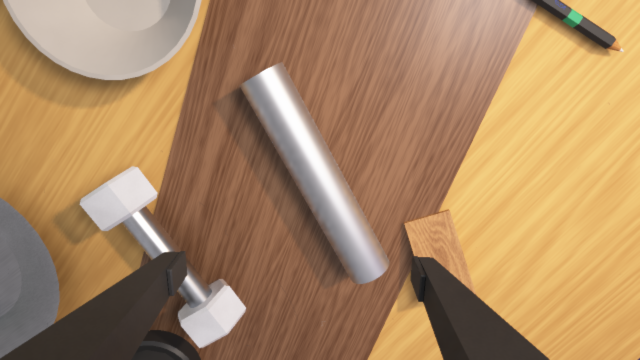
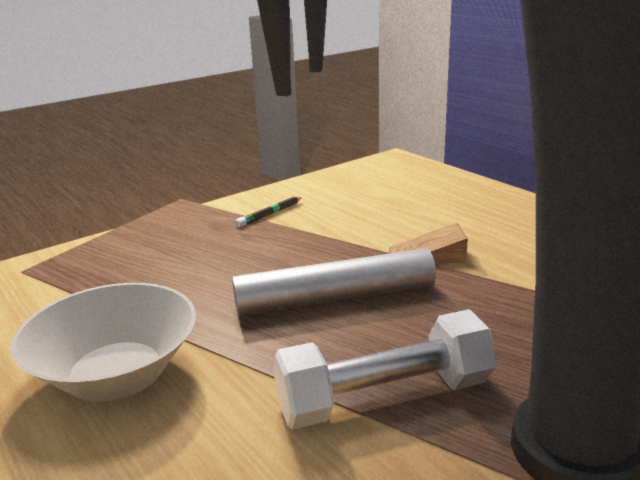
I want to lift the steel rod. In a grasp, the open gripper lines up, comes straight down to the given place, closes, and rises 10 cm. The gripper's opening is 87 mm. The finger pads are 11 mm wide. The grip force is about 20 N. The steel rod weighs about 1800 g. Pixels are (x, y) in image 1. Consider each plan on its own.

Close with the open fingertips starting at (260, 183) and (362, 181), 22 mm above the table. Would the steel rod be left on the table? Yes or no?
Yes

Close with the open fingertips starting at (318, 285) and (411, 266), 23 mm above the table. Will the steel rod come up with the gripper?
No

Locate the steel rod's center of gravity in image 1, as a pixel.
(319, 178)
